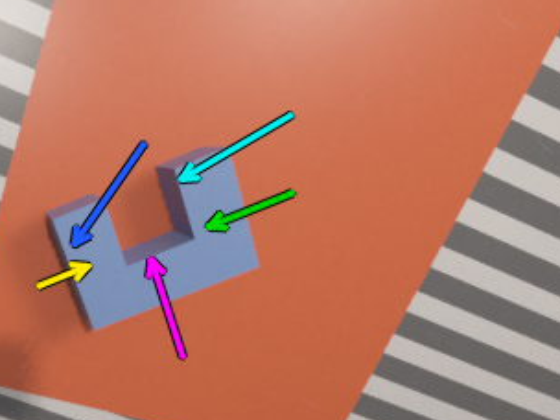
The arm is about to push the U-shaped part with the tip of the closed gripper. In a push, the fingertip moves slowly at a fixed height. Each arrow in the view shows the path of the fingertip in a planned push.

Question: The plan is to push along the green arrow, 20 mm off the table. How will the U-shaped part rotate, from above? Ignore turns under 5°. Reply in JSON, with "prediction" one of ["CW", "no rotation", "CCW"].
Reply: {"prediction": "no rotation"}

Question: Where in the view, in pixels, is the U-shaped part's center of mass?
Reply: (150, 245)

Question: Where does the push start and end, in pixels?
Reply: From (291, 193) to (209, 226)
